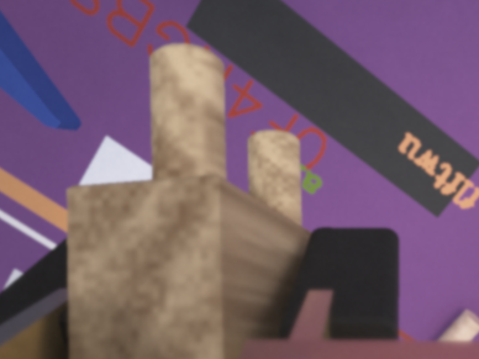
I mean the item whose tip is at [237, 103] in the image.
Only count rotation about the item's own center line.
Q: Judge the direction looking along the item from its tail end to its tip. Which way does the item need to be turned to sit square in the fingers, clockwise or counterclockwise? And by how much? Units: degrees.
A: 9° clockwise
